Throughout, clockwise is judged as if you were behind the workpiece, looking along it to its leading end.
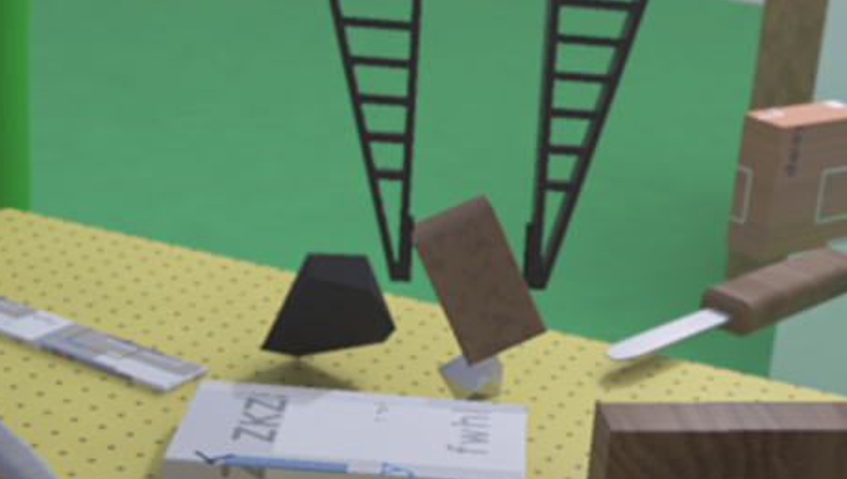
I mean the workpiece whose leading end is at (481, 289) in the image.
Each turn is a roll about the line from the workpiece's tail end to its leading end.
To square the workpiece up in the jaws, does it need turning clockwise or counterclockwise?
Counterclockwise
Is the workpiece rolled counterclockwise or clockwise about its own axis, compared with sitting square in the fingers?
Clockwise
